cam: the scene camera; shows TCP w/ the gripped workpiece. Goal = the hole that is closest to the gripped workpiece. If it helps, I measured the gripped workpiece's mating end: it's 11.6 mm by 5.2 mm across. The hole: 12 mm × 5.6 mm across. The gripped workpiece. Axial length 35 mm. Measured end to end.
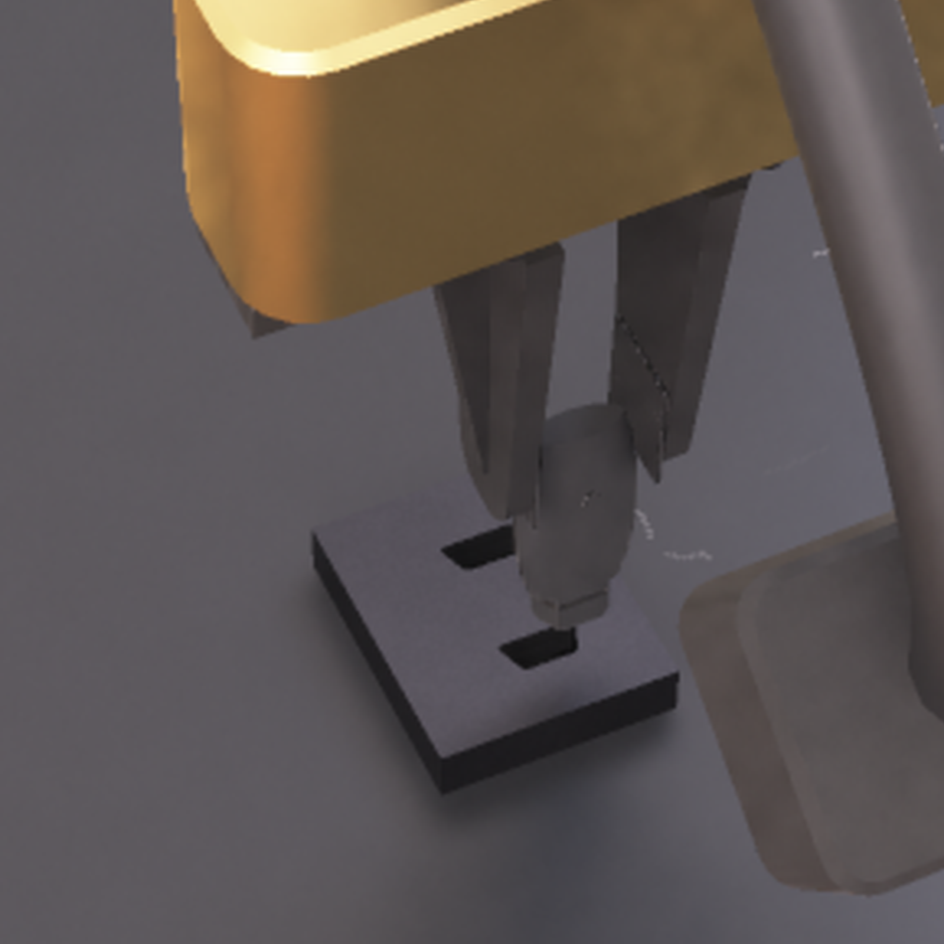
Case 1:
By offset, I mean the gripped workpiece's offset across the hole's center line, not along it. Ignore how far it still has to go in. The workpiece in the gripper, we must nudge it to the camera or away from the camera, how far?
Away from the camera, 2.3 mm.
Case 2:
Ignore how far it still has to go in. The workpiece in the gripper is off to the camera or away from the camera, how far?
To the camera, 2.3 mm.
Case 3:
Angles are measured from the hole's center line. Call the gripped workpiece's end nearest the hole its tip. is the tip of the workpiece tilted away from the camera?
no
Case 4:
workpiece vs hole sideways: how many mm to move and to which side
4.3 mm, left
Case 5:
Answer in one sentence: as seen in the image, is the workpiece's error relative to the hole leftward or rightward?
Its error is rightward.
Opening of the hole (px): (543, 646)
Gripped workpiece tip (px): (575, 614)
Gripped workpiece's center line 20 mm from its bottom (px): (575, 506)
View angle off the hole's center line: 37.4°
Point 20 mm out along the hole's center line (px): (546, 559)
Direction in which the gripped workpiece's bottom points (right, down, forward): [0.05, 0.77, 0.64]
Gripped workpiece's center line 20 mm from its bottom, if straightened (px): (579, 524)
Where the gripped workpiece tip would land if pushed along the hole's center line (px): (573, 660)
